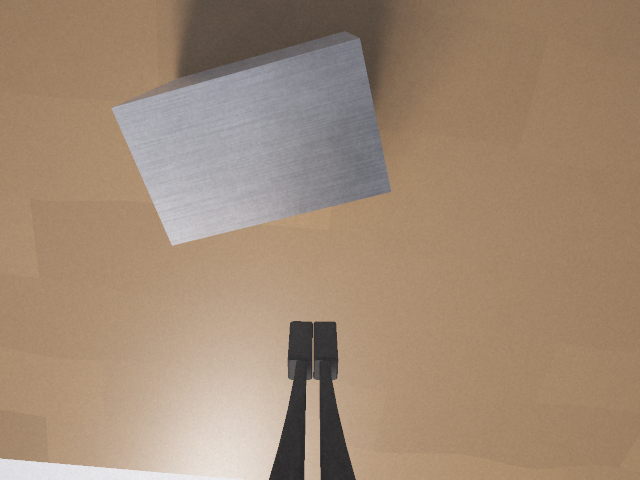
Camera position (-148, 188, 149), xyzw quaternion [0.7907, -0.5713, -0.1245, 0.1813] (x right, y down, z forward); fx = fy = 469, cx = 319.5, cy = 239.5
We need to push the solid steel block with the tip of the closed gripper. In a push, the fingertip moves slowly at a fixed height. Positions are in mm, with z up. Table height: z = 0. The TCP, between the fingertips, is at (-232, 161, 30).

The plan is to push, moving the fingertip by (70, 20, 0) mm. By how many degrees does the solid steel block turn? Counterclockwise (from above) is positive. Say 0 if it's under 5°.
43

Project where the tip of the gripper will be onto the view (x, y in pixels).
(323, 85)

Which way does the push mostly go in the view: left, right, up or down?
up

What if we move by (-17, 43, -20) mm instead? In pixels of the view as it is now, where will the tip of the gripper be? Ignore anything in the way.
(179, 302)

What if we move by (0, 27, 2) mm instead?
(225, 311)

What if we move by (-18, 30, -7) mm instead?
(209, 335)

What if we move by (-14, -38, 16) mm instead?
(417, 431)

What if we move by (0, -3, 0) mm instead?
(321, 333)

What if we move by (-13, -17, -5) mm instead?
(348, 365)
